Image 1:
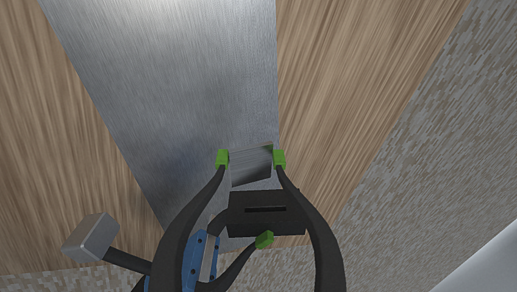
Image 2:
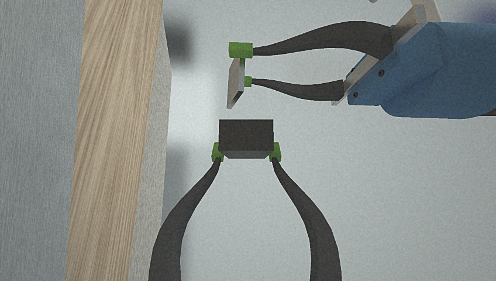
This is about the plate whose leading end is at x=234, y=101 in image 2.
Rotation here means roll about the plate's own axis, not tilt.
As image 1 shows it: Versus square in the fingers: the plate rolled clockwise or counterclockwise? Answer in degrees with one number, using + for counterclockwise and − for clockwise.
19
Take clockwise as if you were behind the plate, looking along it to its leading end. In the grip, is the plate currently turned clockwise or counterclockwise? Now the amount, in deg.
19 degrees counterclockwise
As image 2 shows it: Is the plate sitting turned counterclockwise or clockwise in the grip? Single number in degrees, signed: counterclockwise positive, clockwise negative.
-19
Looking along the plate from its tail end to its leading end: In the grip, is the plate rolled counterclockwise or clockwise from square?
counterclockwise
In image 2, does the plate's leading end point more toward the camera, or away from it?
toward
